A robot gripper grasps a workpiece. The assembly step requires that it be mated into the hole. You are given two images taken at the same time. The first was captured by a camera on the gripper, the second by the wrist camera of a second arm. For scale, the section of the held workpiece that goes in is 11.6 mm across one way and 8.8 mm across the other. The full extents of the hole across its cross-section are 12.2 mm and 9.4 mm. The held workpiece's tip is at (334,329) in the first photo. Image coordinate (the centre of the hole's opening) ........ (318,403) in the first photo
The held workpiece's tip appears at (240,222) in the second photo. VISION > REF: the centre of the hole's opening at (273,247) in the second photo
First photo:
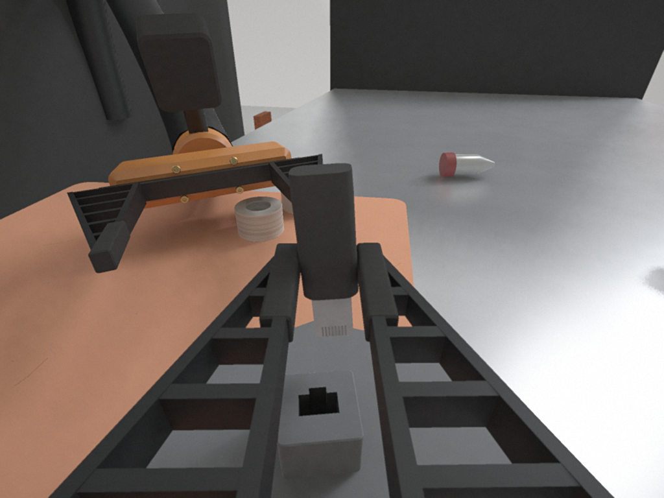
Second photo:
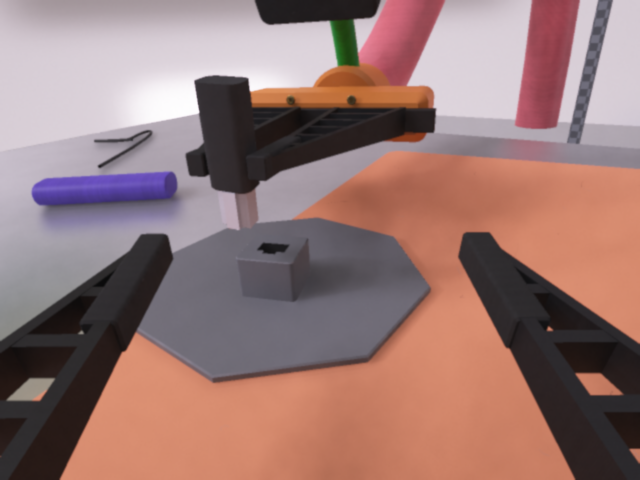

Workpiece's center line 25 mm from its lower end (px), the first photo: (328,259)
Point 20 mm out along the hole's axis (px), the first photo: (317,359)
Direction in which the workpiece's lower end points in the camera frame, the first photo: [0.07, 0.90, 0.43]
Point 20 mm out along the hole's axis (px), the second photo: (268,202)
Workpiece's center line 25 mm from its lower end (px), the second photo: (232,159)
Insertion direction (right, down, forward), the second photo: [0.04, 0.90, 0.43]
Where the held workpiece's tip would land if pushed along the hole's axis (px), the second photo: (246,261)
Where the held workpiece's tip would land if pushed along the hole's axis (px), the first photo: (334,366)
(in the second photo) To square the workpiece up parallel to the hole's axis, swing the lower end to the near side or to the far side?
Near side
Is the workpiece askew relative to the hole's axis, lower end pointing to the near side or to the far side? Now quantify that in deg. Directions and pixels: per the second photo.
7° to the far side
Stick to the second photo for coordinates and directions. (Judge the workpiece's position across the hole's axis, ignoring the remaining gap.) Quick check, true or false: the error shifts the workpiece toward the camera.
True
